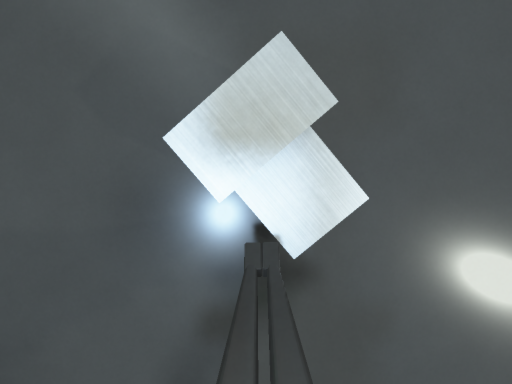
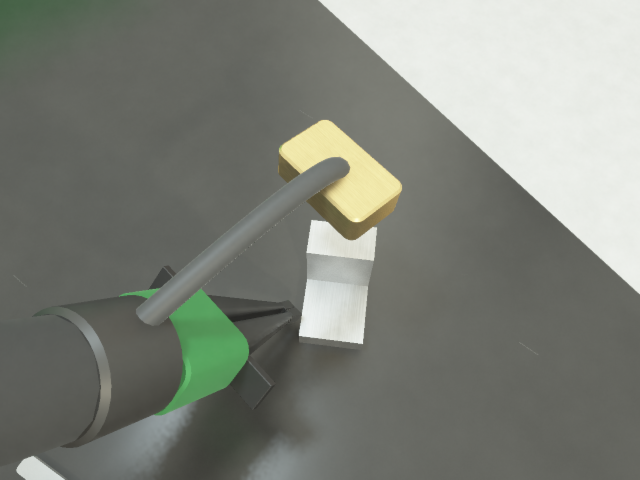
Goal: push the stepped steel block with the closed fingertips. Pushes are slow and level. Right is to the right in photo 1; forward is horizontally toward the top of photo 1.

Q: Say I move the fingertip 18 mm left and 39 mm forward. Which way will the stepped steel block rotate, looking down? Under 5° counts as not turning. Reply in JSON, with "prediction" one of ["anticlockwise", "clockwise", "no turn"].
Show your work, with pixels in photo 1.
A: The push goes from (261, 246) to (225, 172).
In photo 1, it goes mostly up.
The center of mass is at (268, 153).
The push's line passes left of the center of mass.
Pushing up, left of the center of mass, turns it clockwise.
Answer: {"prediction": "clockwise"}

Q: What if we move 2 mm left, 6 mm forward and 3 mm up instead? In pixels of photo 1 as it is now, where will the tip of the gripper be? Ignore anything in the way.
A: (257, 237)

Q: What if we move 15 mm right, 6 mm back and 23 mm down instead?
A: (286, 245)

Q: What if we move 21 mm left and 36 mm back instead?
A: (221, 312)

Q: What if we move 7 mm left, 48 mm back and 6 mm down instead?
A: (248, 326)

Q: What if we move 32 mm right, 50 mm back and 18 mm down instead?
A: (314, 317)
